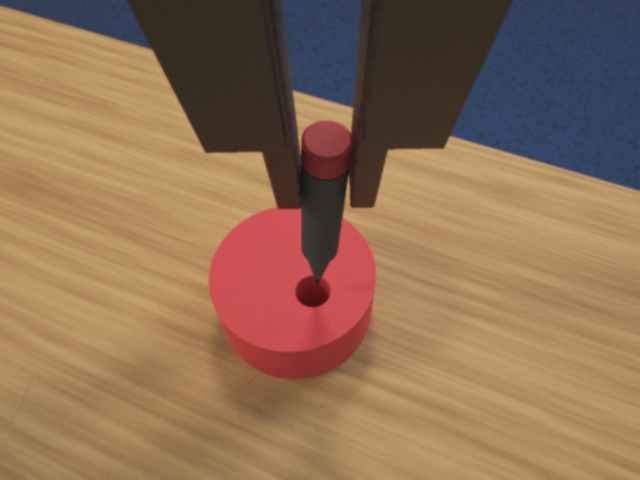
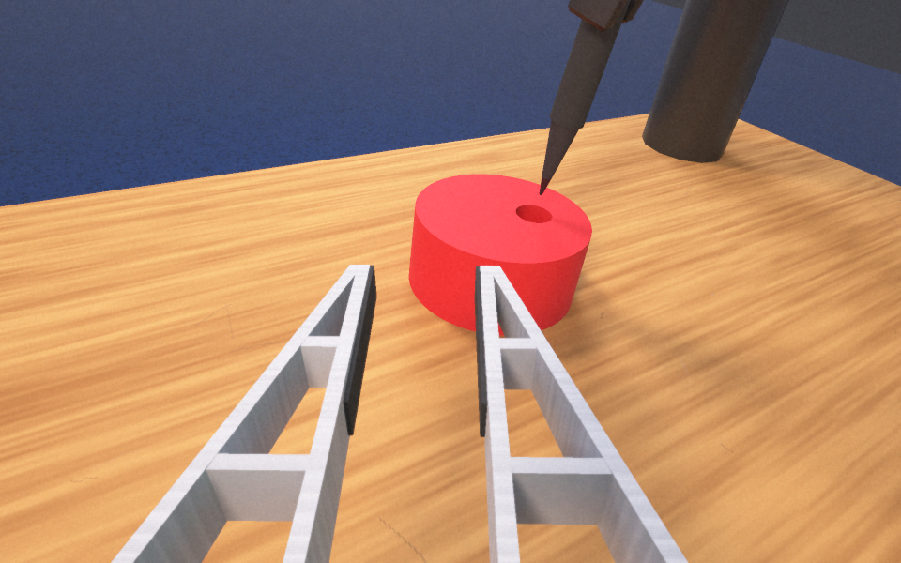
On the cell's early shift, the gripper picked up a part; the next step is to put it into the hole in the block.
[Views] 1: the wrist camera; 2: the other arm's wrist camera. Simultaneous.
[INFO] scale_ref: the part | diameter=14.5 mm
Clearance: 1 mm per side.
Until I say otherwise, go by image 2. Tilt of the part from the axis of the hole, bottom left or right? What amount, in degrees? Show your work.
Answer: Bottom at (540, 194)
50 mm back along its center line: (579, 83)
If it were straight, that would be at (566, 81)
The difference has a component of 13.3 px right
At about 2.56 px/mm, that's 13.3 / 2.56 = 5.2 mm
Its top leans asin(5.2 / 50) = 6° that way, so its bottom points left
Answer: 6° left
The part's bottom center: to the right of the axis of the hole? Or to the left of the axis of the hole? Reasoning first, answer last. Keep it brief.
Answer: Bottom at (540, 194), hole at (533, 213)
Gap along the axis ≈ 8.9 mm
Pushed straight in, it lands at (536, 212)
Its miss has a component of 2.2 px right
Scale that way ≈ 2.24 px/mm
Offset = 2.2 / 2.24 = 1.0 mm
Answer: Right
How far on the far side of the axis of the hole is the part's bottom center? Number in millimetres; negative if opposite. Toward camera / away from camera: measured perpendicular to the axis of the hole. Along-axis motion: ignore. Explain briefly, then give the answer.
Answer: Image 2: bottom at (540, 194), hole at (533, 213)
Image 1: bottom at (317, 282), hole at (312, 291)
Let g be the gap along the axis, d the offset away from image 2's camera, and s the offset to the right in image 2
s ≈ 1.0 mm
In image 2 it looks 8.9 mm out along the axis: 0.89 g + 0.46 d = 8.9
In image 1 it looks 2.2 mm across the axis (right is positive): 0.96 d + 0.28 s = 2.2
Solving: g = 9.0 mm, d = 2.0 mm
Answer: +2.0
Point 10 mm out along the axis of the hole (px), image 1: (312, 280)
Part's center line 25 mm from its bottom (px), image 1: (319, 257)
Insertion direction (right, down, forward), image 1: [0.01, 0.54, 0.84]
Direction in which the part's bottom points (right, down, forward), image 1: [-0.05, 0.46, 0.89]
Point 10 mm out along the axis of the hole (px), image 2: (538, 193)
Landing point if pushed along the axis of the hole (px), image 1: (317, 291)
